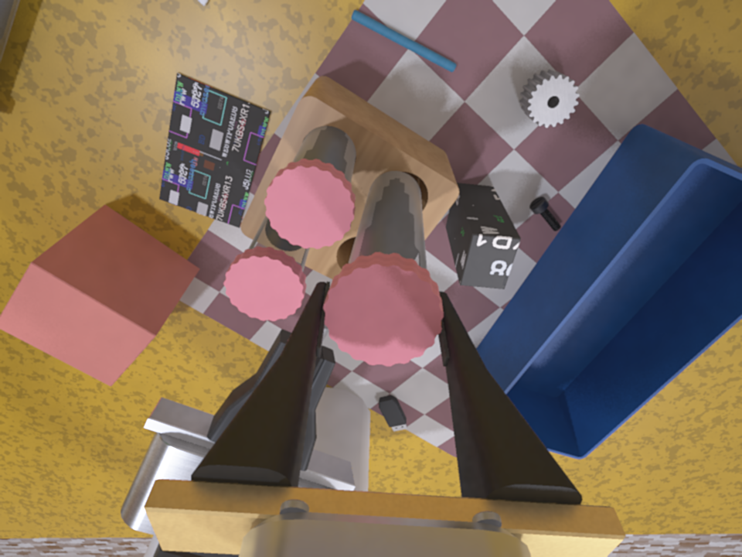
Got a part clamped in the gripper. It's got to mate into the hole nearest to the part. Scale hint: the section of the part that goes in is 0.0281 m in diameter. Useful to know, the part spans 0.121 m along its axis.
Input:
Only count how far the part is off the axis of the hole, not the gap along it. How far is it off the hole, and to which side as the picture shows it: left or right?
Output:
3.9 mm to the left
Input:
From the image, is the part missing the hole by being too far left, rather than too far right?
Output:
Yes
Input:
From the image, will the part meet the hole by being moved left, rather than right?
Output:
No
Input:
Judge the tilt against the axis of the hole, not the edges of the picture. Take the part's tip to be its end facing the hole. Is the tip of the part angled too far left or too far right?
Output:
Too far right
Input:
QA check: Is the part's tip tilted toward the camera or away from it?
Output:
The tip is tilted 7° away from the camera.
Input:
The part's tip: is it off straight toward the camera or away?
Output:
Away, by 7°.
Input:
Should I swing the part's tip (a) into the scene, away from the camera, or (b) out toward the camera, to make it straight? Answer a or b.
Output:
b
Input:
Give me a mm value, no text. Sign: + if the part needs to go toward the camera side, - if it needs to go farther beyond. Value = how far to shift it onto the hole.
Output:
-1.7
